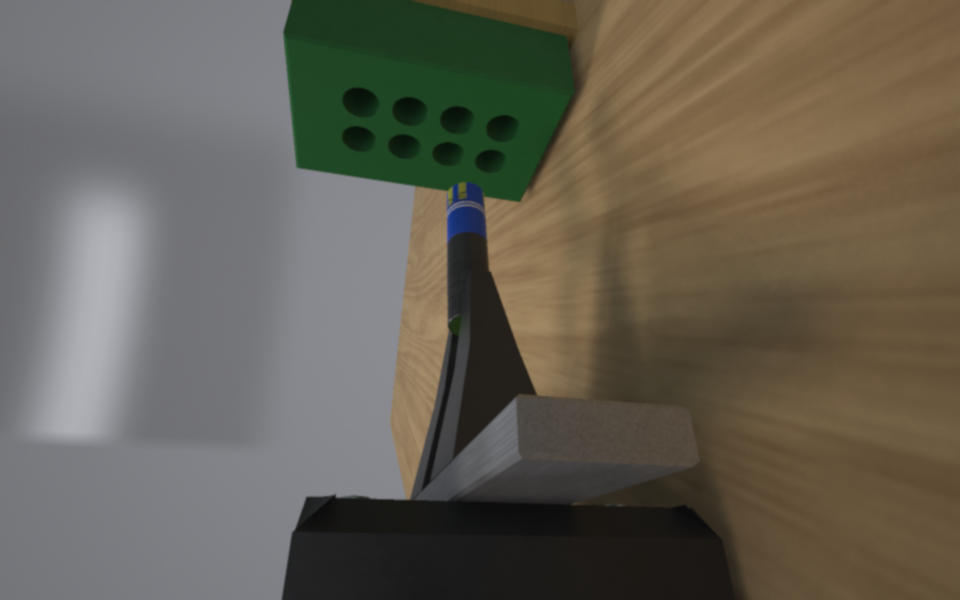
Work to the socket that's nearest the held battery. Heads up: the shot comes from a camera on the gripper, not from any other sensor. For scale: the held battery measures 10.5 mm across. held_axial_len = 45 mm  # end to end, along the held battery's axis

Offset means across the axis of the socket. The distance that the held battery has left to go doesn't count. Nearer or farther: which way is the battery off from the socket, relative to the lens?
Farther

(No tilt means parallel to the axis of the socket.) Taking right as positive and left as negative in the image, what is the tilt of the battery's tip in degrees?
-2°

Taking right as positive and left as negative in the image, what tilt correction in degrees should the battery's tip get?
2°

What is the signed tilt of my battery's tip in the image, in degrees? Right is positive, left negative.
-2°

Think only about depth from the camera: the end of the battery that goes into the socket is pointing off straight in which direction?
Away from the camera

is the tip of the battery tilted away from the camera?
yes

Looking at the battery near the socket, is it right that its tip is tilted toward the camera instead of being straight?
No

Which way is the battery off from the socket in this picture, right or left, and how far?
Right, 2.6 mm

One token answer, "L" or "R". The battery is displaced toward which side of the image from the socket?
R
